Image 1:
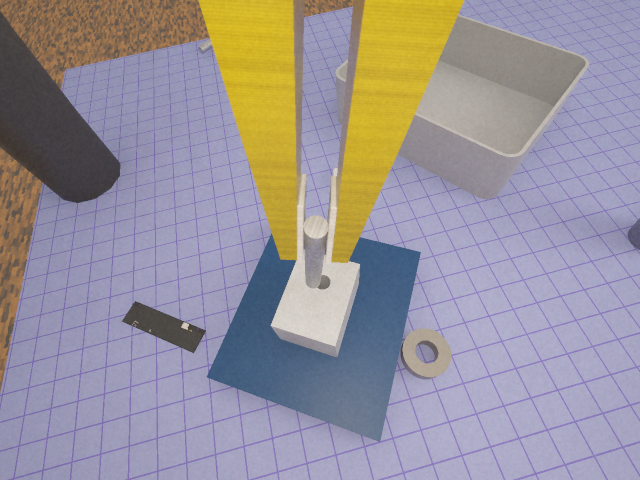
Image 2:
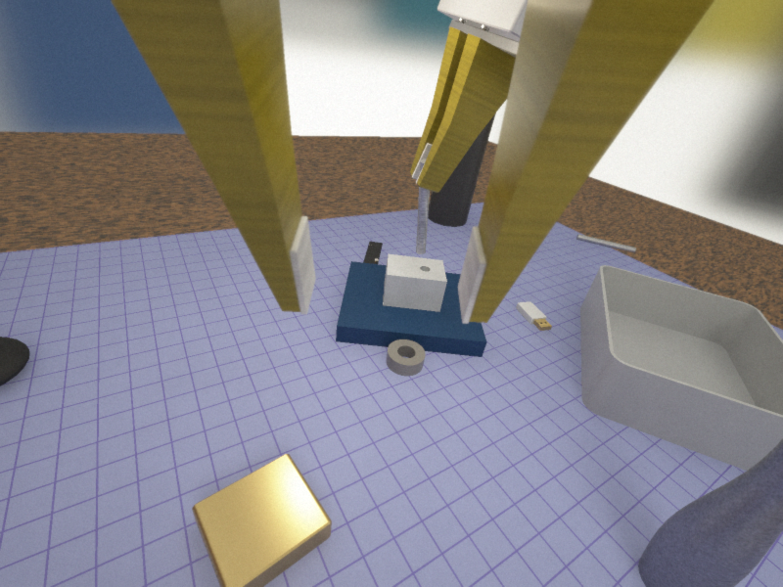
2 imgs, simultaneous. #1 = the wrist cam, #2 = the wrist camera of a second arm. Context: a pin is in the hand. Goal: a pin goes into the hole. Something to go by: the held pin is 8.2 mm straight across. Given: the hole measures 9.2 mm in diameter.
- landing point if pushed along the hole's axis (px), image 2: (418, 266)
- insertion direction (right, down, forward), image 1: [0.08, 0.49, 0.87]
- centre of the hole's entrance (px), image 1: (322, 282)
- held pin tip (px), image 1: (313, 281)
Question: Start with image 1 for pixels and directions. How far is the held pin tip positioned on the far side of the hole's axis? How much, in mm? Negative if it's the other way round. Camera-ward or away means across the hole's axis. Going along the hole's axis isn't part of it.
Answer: -4.2
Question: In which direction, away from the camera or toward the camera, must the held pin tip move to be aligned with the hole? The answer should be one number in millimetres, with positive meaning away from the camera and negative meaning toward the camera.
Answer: 4.2
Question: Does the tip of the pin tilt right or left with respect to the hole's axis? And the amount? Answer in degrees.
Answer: left, 4 degrees
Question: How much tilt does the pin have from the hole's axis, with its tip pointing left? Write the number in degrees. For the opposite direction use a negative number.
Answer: 4
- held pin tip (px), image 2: (420, 251)
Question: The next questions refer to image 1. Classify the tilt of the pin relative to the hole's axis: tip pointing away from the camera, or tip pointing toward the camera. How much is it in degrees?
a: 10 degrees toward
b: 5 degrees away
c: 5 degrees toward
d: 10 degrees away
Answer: d
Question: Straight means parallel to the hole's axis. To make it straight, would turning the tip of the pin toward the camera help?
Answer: Yes
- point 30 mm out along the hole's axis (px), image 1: (318, 259)
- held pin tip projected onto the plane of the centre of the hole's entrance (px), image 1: (315, 290)
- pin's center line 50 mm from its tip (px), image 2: (423, 198)
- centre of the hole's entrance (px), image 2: (425, 268)
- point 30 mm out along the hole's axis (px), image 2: (431, 237)
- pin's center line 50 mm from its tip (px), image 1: (314, 253)
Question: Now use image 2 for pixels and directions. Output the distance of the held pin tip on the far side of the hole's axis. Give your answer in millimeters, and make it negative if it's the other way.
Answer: 1.6
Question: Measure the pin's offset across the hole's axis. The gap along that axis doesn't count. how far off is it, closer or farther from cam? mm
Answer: farther, 1.6 mm
